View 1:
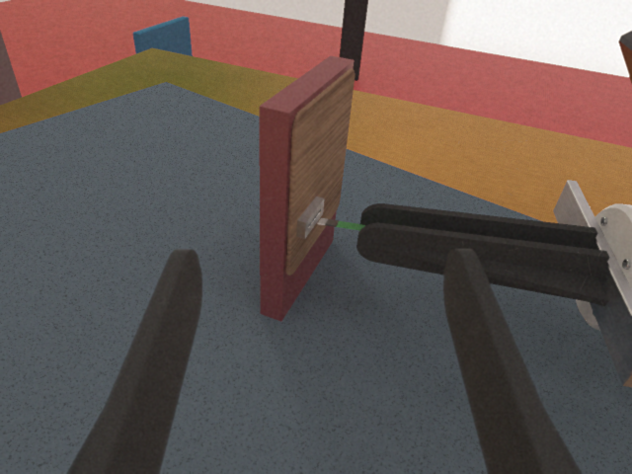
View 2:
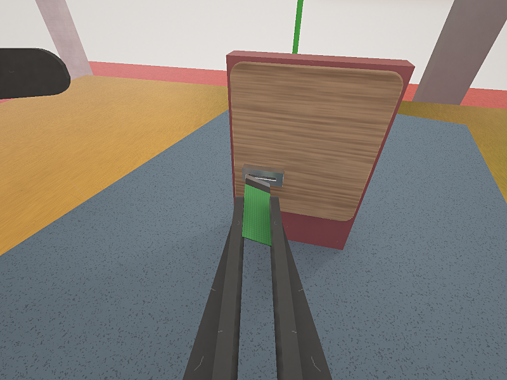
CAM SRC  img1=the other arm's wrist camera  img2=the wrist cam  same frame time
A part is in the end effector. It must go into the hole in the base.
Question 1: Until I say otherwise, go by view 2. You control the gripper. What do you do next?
Tilt the part's tail end 11.8° left and 3.4° to the far side, pivoting on its tip. Roll it 25.2° counterclockwise, as seen from its tail end. Move the part 2.2 mm right. Then guide it straight in.
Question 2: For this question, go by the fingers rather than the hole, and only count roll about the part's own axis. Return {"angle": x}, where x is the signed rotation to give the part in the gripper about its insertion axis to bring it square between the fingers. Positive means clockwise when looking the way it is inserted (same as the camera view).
{"angle": -26.6}
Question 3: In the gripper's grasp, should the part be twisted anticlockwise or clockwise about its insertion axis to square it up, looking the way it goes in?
Anticlockwise
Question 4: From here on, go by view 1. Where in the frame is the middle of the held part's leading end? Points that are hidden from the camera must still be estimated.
(319,221)
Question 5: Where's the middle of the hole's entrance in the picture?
(314,218)
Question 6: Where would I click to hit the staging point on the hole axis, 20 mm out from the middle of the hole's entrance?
(349,228)
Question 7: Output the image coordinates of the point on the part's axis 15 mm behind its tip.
(346,225)
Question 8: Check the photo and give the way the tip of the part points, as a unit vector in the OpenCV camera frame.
[-0.98, -0.15, 0.10]
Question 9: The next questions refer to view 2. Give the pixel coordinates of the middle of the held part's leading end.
(257,179)
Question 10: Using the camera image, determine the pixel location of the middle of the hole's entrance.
(262,177)
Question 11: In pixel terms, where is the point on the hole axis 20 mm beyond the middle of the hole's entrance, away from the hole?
(255,197)
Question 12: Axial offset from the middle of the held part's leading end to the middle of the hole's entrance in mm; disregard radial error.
3.5 mm
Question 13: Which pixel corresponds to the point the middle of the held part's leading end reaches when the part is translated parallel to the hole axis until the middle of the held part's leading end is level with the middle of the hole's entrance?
(259,176)
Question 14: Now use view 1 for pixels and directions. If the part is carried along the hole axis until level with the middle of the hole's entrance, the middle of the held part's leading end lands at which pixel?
(313,219)
